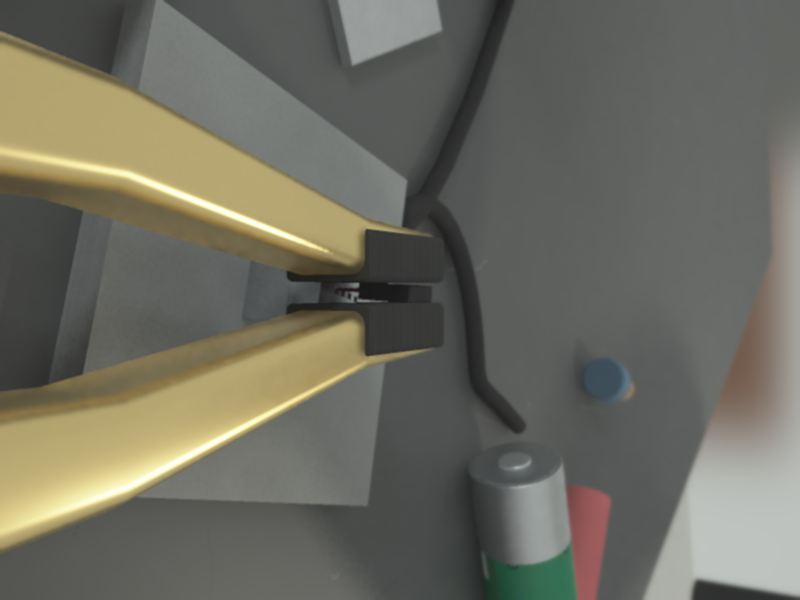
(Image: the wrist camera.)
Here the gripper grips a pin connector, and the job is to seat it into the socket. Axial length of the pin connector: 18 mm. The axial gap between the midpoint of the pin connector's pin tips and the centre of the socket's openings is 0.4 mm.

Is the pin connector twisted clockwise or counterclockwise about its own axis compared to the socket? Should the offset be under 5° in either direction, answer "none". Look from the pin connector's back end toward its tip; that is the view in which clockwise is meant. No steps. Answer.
Counterclockwise
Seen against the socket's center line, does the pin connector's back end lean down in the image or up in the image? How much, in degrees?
Down, 3.6°
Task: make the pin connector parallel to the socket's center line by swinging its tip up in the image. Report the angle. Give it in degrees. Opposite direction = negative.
-3.6
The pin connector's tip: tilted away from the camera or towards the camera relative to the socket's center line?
Towards
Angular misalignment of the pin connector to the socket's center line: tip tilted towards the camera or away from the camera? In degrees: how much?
Towards, 3.3°
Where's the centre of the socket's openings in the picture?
[346, 294]
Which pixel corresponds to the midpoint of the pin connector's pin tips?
[347, 289]
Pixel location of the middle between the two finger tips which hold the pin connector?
[404, 292]
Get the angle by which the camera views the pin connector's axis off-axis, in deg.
60.1°
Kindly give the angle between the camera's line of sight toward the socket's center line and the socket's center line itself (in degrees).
56.6°
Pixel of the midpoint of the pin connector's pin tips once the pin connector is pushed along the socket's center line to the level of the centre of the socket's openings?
[346, 289]
